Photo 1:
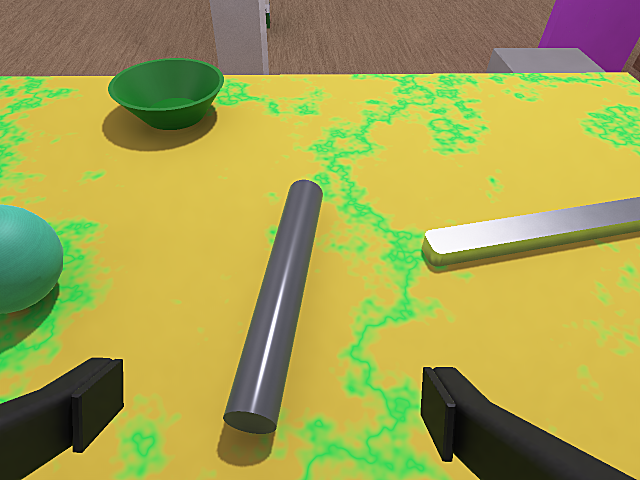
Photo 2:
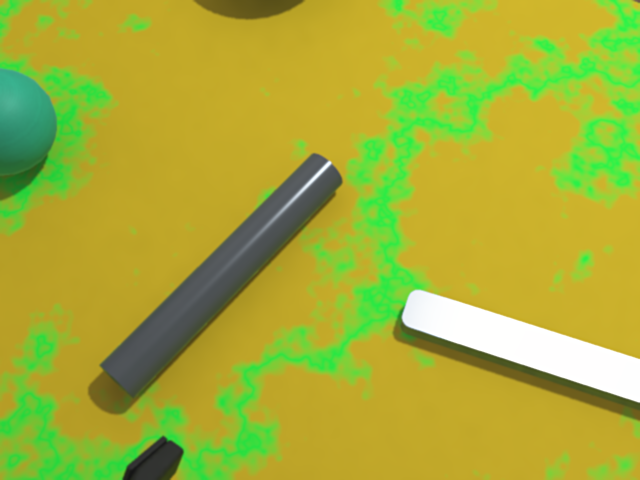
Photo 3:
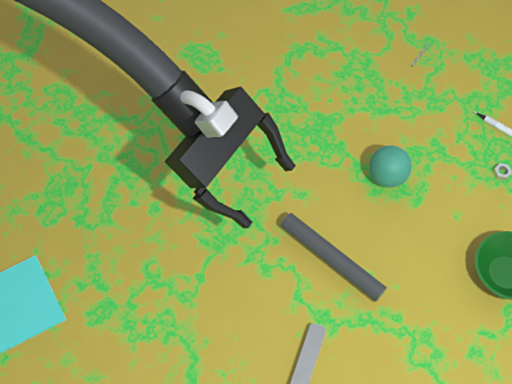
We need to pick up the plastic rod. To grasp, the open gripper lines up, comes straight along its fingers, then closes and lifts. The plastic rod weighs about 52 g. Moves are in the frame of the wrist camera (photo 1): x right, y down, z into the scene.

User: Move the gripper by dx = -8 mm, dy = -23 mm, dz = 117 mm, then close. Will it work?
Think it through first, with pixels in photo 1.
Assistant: Open fingertips: (208, 269) and (356, 273)
Their height above the table: 12 mm
Way in: clear.
The fingers overlap it by 24 mm from their tips.
Width at the pads: 22 mm
Once gripped, the pads press on it about 10° from head-on.
Weight: about 52 g
Center of mass: (284, 282)
The pads can hold that.
Answer: Yes.

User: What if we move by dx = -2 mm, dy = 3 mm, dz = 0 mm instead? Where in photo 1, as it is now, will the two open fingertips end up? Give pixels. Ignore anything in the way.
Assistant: (116, 392) and (414, 400)

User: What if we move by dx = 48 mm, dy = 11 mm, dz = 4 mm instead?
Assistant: (301, 417) and (588, 424)

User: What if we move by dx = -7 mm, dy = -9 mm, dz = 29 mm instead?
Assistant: (142, 328) and (380, 335)

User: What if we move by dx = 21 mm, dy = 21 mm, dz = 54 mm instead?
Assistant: (238, 391) and (441, 396)

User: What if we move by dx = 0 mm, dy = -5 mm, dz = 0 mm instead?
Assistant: (124, 362) and (421, 370)

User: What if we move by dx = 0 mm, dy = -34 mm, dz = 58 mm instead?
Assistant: (189, 250) and (387, 256)
